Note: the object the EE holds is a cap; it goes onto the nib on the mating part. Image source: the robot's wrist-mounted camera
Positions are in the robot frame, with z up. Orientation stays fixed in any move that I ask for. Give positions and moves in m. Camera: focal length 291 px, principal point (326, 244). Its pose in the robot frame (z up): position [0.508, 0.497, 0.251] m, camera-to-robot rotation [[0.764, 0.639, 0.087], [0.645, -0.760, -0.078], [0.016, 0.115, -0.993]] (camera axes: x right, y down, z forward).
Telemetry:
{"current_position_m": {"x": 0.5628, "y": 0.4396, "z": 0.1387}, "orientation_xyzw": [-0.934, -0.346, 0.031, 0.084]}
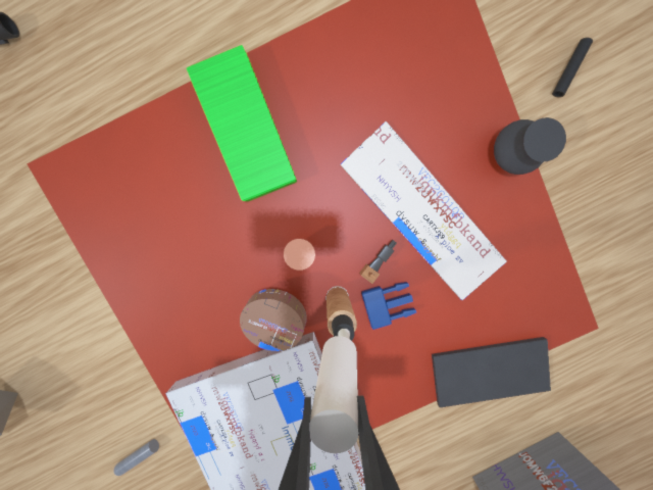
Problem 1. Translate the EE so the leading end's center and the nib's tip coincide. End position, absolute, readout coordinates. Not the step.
{"x": 0.5659, "y": 0.4421, "z": 0.1266}
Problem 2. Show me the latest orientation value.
[-0.934, -0.346, 0.031, 0.084]
